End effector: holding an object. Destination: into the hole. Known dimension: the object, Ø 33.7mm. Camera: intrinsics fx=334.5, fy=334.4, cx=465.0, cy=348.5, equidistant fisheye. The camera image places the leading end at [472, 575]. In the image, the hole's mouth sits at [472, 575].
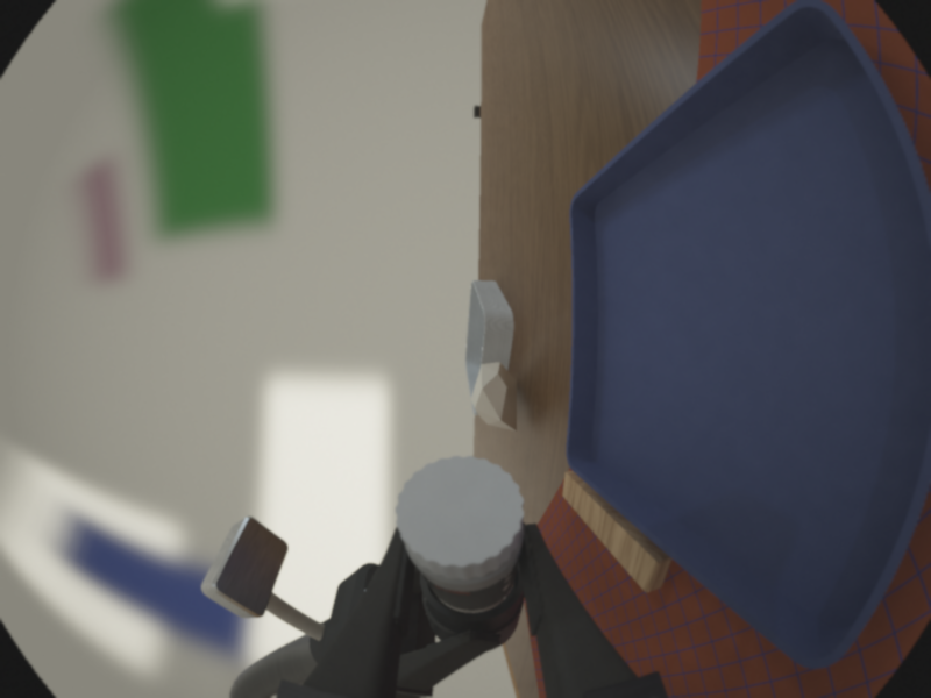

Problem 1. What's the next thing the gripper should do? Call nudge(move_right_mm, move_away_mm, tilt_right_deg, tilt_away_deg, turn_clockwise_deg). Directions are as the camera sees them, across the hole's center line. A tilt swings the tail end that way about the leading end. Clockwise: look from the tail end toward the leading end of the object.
nudge(0.0, 2.4, 2, 12, 0)

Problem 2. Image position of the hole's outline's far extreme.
[471, 539]

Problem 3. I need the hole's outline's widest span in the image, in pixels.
92 px

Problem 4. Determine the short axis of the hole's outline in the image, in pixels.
75 px

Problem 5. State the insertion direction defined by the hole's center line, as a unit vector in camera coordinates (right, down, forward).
[0.03, 0.92, 0.40]

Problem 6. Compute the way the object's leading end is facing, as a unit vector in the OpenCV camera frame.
[0.07, 0.81, 0.58]

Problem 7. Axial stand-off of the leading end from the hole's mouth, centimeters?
0.44 cm

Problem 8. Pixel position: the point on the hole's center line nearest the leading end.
[472, 570]

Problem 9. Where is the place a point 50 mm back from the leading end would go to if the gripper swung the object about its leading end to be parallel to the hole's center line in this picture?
[469, 499]

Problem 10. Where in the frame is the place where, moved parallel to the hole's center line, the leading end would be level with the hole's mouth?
[472, 579]

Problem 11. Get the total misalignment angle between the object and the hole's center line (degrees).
12°
